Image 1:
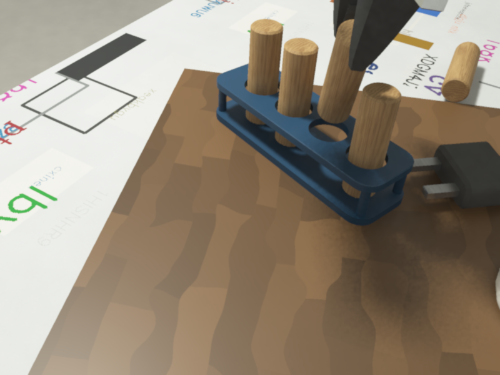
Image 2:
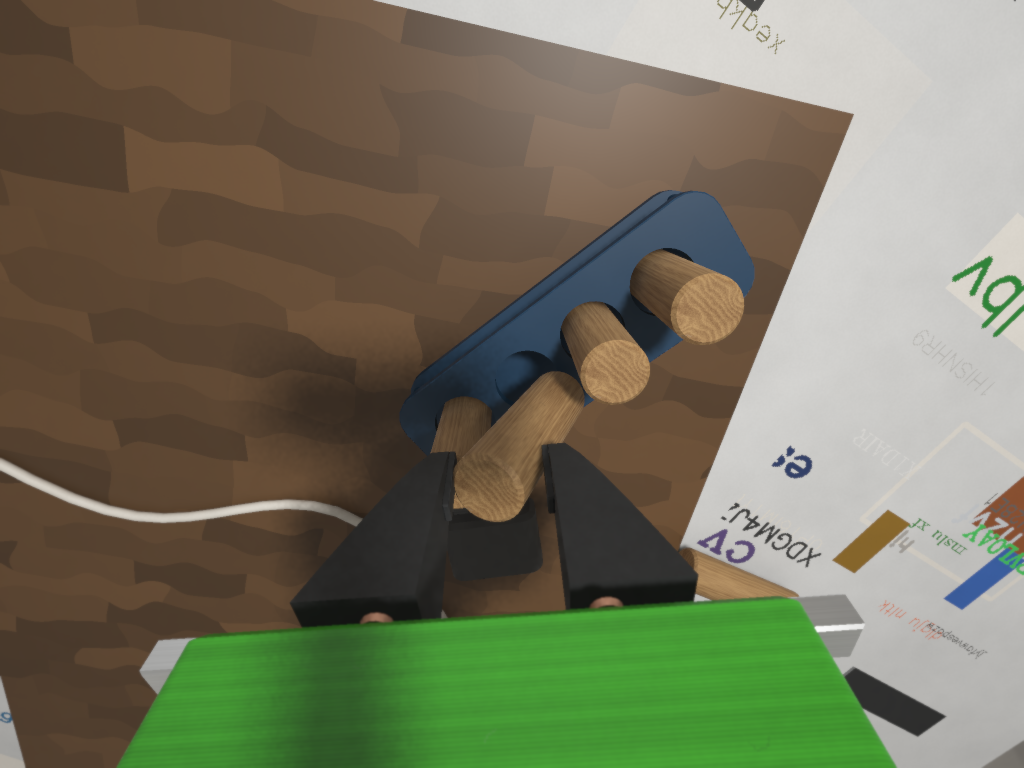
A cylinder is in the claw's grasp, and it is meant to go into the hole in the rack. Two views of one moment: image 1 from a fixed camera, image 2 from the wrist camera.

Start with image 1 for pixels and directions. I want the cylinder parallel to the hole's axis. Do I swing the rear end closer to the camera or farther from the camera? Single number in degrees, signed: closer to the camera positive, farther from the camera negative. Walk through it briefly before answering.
If it were straight, the cylinder would be seen about 57° from end-on
It's seen about 36° from end-on
Its rear end leans 57 - 36 = 21° closer to the camera, so its tip points farther from the camera
Final answer: -21

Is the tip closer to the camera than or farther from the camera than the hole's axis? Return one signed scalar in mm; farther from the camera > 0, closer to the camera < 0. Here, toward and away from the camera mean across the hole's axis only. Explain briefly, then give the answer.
Image 1: tip at (333, 110), hole at (328, 129)
Image 2: tip at (558, 395), hole at (526, 380)
Let g be the gap along the axis, d the offset away from image 1's camera, and s the offset to the right in image 1
s ≈ 0.8 mm
In image 1 it looks 10.7 mm out along the axis: 0.82 g + 0.57 d = 10.7
In image 2 it looks 10.2 mm across the axis (right is positive): 0.94 d - 0.33 s = 10.2
Solving: g = 5.3 mm, d = 11.1 mm
Final answer: 11.1

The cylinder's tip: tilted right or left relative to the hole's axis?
Left
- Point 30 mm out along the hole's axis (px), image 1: (337, 80)
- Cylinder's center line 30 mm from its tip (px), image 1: (344, 75)
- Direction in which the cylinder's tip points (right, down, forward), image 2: [0.36, -0.34, 0.87]
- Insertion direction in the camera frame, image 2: [-0.01, -0.37, 0.93]
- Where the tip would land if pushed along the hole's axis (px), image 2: (557, 389)
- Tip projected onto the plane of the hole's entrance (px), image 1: (332, 118)
